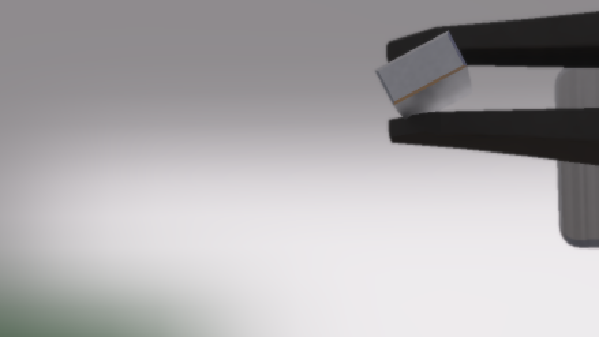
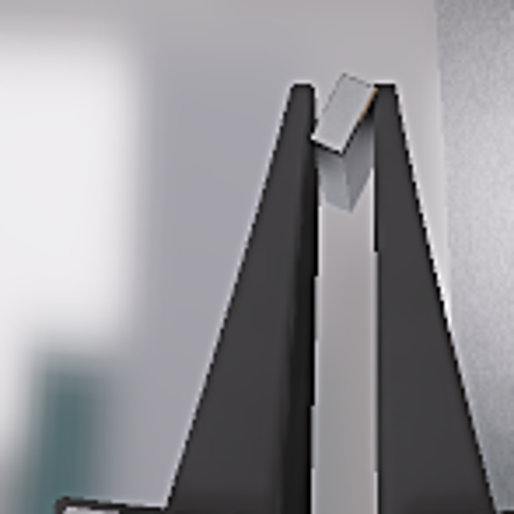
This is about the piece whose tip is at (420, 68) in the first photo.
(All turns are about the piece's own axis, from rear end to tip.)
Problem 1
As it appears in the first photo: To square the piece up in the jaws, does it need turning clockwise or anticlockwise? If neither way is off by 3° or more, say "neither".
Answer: clockwise
